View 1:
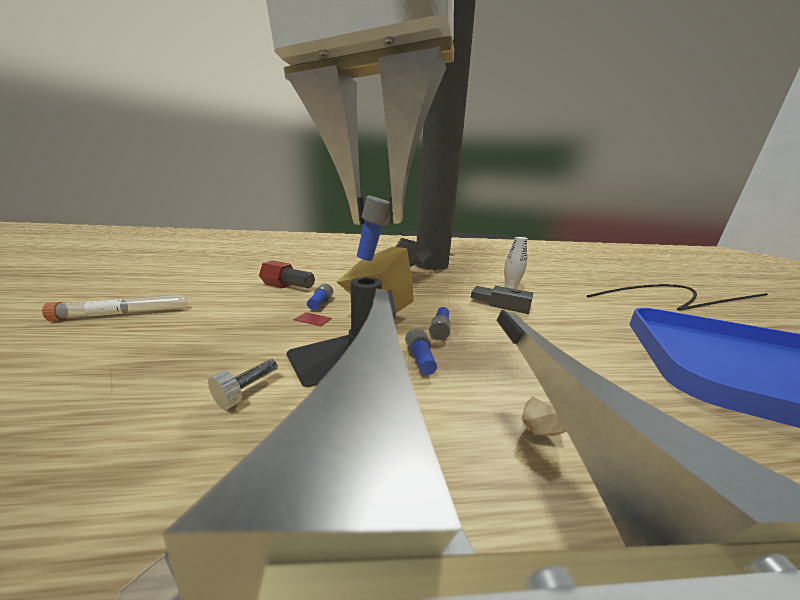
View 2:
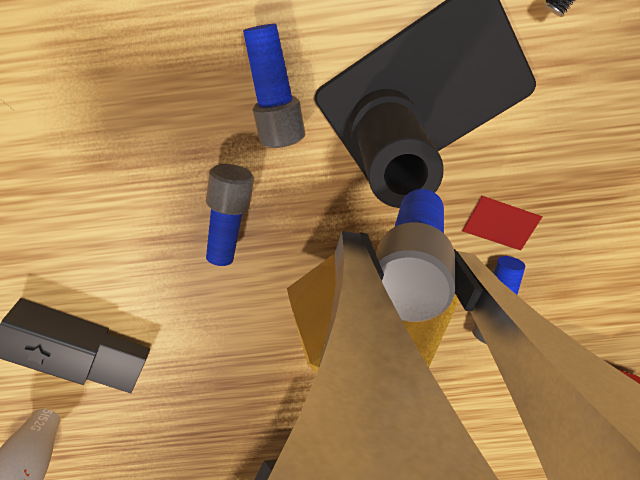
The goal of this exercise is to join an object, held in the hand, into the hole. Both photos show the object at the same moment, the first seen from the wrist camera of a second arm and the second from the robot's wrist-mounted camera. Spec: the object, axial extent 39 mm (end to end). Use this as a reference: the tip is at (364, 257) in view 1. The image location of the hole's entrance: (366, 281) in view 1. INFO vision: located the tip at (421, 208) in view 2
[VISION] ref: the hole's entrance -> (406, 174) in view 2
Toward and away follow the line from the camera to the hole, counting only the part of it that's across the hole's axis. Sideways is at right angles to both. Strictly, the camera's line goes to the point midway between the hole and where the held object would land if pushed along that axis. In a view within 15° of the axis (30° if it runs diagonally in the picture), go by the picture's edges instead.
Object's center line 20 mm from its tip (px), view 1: (372, 228)
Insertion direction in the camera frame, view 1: [-0.05, 0.93, 0.37]
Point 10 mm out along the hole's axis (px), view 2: (412, 189)
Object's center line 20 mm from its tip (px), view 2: (416, 245)
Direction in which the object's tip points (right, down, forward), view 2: [0.23, -0.47, 0.86]
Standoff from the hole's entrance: 15.7 mm
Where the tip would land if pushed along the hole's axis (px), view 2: (411, 184)
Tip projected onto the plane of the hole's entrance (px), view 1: (364, 280)
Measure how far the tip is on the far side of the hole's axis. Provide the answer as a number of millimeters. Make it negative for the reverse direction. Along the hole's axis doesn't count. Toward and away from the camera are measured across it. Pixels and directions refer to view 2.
3.6
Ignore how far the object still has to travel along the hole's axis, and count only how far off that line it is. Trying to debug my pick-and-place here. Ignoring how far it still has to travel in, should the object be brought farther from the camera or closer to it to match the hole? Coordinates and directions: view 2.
Closer
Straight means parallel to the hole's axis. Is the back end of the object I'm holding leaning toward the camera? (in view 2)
Yes.
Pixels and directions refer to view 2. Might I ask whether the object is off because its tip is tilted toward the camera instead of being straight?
No
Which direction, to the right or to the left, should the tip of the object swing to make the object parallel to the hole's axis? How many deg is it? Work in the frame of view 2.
12 degrees left
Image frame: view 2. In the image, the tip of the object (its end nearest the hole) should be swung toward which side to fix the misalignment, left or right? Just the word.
left
